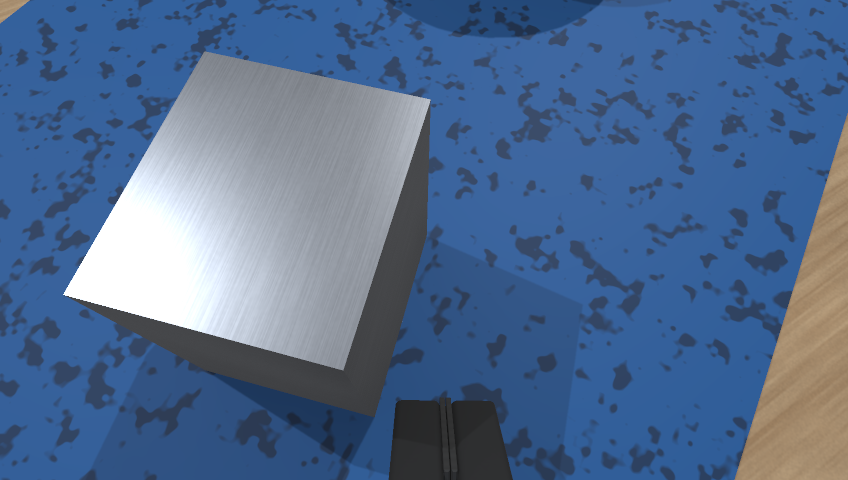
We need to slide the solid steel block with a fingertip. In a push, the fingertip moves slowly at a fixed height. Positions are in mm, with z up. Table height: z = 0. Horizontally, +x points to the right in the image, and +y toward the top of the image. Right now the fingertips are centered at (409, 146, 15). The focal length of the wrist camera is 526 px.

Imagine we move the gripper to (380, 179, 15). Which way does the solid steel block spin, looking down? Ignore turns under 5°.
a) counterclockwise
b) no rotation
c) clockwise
c

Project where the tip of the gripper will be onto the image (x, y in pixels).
(326, 297)
